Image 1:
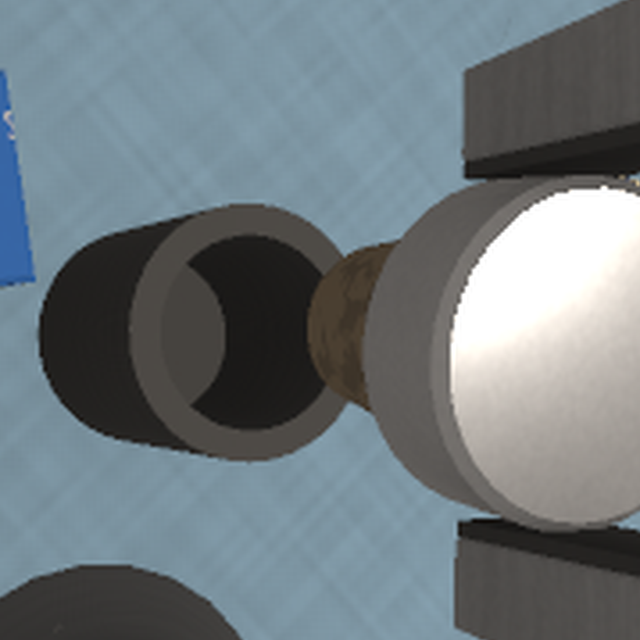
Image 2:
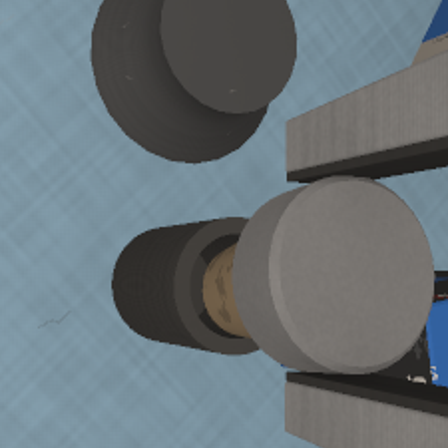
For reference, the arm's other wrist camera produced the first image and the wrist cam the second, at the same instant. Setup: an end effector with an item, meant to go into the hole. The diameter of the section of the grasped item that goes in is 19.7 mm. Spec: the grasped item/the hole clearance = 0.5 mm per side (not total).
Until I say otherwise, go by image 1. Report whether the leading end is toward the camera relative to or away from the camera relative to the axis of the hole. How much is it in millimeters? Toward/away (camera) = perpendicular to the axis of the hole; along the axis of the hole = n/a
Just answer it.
away, 7.0 mm

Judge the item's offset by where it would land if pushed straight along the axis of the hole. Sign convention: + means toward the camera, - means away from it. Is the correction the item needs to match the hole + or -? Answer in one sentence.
The correction is +.

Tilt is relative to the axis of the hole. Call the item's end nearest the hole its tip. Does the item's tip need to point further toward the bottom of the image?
Yes

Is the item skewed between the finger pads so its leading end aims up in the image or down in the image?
up

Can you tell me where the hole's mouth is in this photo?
[252, 332]

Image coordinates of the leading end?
[380, 326]

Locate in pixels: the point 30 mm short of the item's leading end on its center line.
[567, 354]

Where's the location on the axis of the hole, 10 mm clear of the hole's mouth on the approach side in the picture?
[293, 331]

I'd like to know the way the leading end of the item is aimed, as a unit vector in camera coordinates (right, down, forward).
[-0.41, -0.11, 0.91]

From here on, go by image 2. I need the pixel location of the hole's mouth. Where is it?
[237, 286]

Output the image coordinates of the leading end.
[243, 290]

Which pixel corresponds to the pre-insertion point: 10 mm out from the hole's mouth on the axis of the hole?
[263, 286]

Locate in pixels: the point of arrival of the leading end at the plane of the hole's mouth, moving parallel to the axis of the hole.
[205, 289]

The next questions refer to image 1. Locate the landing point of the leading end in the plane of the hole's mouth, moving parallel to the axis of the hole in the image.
[312, 328]

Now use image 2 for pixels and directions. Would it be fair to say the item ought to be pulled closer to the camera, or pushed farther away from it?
pushed

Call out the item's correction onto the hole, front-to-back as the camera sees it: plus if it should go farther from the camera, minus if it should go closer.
+7.0 mm
